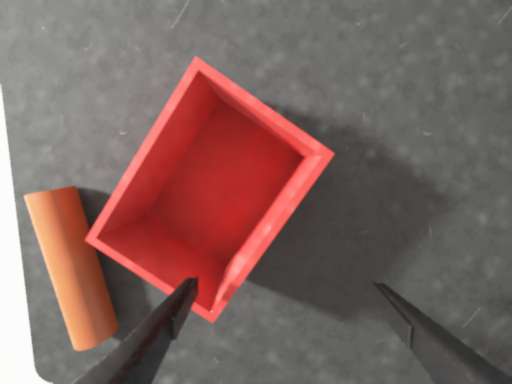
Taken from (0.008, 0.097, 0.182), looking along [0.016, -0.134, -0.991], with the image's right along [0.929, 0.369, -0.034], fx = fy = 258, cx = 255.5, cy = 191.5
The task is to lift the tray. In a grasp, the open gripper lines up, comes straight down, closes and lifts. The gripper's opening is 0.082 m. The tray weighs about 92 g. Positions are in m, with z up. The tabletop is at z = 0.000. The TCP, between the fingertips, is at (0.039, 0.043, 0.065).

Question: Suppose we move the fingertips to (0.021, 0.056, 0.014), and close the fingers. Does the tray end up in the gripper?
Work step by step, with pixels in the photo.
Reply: Open fingertips: (199, 221) and (322, 224)
Their height above the table: 0.014 m
Way in: clear.
The fingers overlap it by 0.045 m from their tips.
Width at the pads: 0.010 m
Once gripped, the pads press on it head-on.
Weight: about 92 g
Center of mass: (217, 189), 0.037 m horizontally from the middle of where it's gripped
The pads can hold that.
Answer: Yes.

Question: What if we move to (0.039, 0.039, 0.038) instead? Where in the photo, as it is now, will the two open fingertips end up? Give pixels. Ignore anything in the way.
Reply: (208, 268) and (348, 272)

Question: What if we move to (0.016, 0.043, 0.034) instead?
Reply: (176, 245) and (313, 249)

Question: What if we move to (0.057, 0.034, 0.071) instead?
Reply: (224, 321) and (403, 327)

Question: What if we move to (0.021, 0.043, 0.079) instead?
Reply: (151, 286) and (344, 291)

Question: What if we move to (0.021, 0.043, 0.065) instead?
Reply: (163, 271) and (335, 275)

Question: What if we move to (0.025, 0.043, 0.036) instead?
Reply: (188, 252) and (327, 255)
